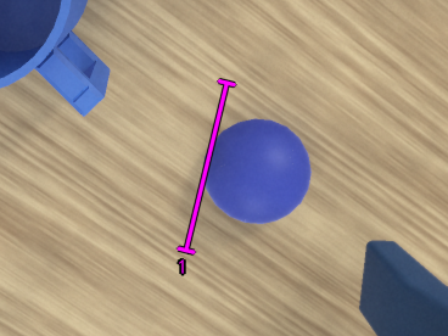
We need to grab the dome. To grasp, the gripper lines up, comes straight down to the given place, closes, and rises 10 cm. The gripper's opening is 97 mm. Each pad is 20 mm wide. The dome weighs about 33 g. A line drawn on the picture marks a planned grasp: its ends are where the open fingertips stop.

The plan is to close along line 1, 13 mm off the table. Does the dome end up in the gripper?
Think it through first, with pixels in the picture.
Open fingertips: (186, 250) and (226, 82)
Way in: clear.
The fingers overlap it by 9 mm from their tips.
They only catch its edge, so the first finger pushes it aside.
Answer: No.
